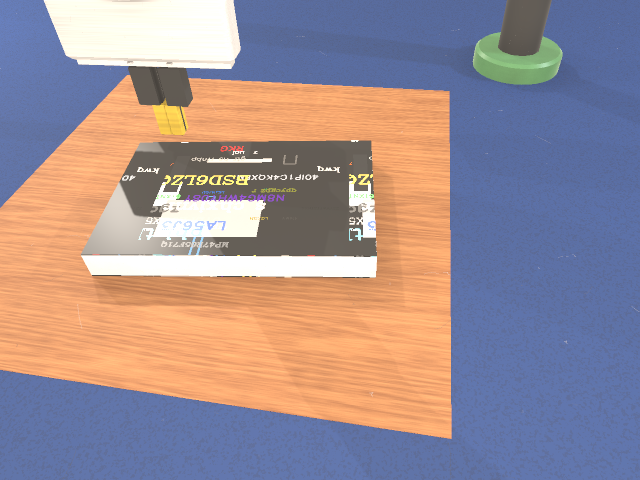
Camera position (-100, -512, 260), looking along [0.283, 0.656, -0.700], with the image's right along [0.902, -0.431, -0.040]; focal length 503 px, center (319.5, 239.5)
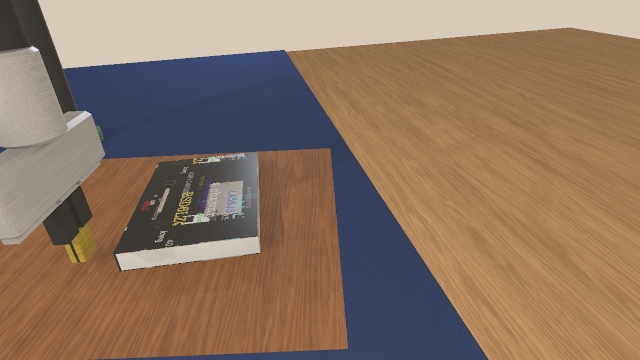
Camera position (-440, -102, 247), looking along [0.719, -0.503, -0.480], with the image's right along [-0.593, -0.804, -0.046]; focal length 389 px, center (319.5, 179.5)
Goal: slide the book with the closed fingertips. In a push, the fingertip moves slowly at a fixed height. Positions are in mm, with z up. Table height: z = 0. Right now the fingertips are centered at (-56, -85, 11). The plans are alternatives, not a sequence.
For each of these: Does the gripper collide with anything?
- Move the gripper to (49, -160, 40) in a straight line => No
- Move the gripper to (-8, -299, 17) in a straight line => Yes
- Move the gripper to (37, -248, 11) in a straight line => Yes
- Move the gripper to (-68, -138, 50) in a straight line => No
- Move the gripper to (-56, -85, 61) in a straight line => No
